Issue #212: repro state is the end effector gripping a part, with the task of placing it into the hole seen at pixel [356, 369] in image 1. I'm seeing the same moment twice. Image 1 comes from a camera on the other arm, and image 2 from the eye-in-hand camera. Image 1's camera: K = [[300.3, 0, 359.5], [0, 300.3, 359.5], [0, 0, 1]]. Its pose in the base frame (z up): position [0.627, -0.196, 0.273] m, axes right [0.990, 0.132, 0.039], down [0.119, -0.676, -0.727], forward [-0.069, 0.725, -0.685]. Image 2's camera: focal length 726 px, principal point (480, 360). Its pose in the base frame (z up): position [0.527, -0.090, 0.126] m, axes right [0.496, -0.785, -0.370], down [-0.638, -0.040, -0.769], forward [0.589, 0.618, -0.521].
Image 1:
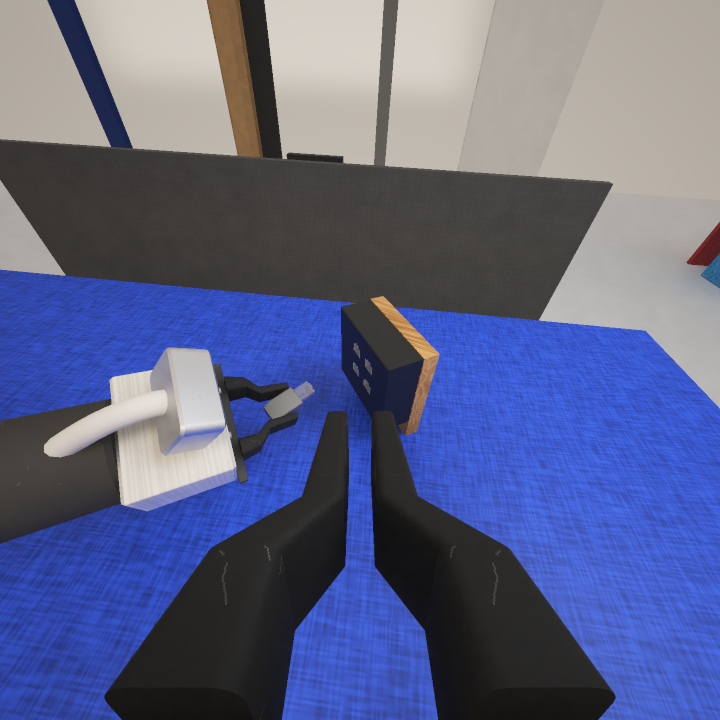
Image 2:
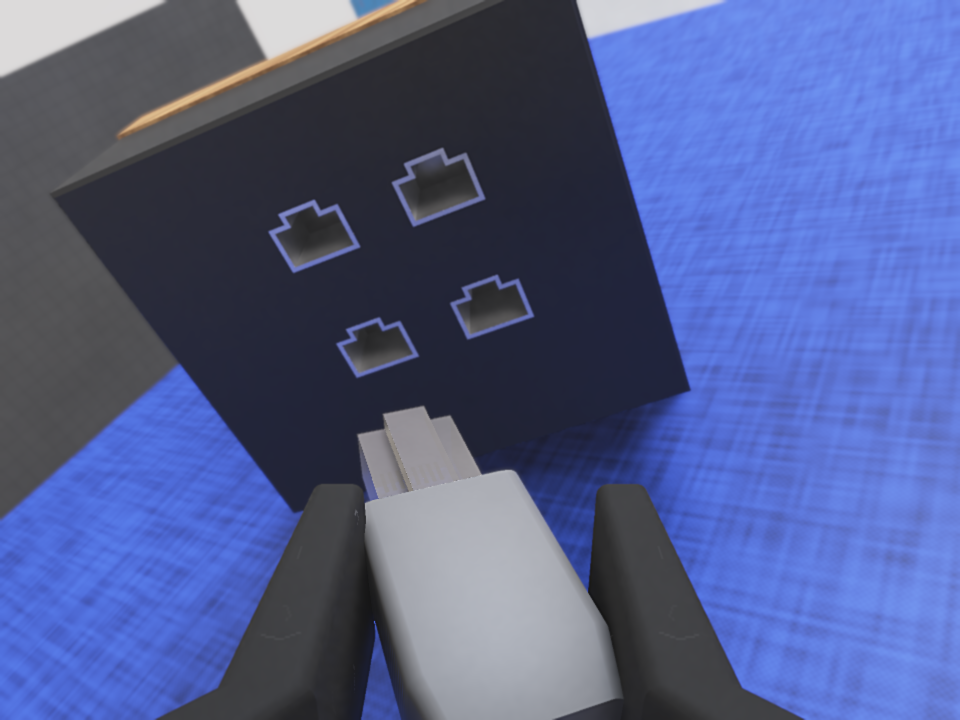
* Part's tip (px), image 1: (310, 387)
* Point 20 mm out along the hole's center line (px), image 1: (337, 375)
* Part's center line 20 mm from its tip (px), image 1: (291, 400)
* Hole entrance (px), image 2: (377, 349)
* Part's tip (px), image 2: (405, 445)
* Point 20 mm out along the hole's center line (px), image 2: (365, 411)
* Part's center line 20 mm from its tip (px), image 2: (453, 559)
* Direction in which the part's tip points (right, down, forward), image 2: [-0.33, -0.49, 0.81]
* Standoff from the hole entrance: 51.9 mm
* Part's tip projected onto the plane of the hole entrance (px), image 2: (426, 260)
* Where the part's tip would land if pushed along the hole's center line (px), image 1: (364, 370)

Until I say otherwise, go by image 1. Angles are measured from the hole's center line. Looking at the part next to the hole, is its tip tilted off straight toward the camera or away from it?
Its tip is tilted off away from the camera.

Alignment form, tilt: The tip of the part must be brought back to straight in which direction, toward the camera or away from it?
The tip must be brought back 8.9° toward the camera.

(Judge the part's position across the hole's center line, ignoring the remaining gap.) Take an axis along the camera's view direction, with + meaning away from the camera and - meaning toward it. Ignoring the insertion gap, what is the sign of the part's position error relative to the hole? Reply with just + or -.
-

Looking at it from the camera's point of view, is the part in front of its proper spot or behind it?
front

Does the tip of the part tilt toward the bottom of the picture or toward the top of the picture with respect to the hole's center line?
Up

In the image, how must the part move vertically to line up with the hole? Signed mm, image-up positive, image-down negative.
+3.3 mm

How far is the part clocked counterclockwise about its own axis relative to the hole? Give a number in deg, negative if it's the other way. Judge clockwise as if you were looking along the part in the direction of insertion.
-21.7

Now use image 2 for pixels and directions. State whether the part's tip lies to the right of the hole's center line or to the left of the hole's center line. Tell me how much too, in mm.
6.5 mm right

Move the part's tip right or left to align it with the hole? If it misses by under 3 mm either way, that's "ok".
Left
